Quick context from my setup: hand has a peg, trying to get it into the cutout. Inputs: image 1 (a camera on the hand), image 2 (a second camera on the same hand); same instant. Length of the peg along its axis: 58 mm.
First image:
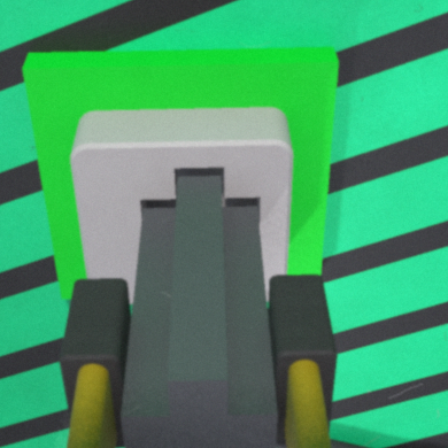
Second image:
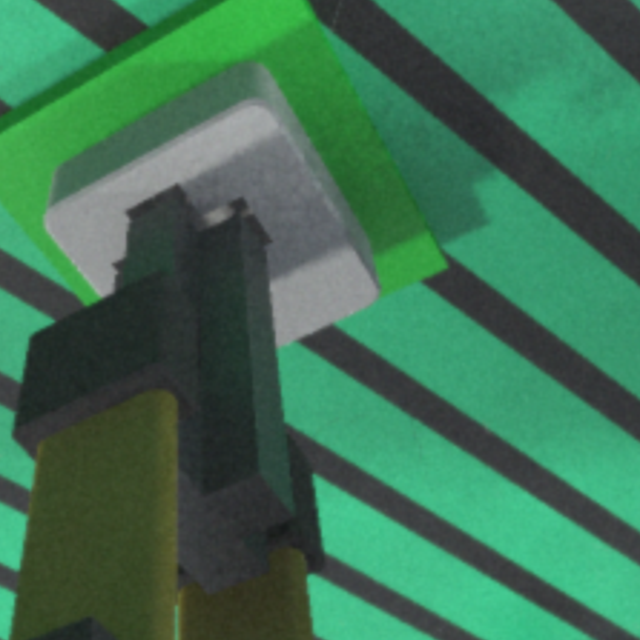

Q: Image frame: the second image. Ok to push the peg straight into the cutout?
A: Yes. It's lined up and straight, so slide it straight in.
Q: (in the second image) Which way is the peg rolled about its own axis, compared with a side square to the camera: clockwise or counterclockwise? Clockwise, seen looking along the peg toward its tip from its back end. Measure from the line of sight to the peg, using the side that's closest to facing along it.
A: Counterclockwise
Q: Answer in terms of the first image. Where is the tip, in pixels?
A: (200, 224)
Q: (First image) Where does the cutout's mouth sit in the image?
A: (200, 218)
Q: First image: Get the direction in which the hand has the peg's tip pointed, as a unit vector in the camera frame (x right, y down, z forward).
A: [-0.01, -0.61, 0.79]
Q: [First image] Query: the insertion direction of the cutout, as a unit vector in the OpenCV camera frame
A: [-0.01, -0.62, 0.79]
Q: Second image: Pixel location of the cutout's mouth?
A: (191, 253)
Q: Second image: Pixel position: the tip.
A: (189, 263)
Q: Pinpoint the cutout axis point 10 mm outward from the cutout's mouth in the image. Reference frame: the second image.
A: (191, 287)
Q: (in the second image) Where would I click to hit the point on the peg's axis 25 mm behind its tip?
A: (190, 358)
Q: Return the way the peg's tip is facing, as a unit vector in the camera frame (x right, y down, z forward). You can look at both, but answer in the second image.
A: [0.00, -0.62, 0.78]
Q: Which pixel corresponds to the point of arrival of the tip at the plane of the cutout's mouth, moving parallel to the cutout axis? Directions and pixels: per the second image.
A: (189, 253)
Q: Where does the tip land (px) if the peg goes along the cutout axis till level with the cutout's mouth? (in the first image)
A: (200, 217)
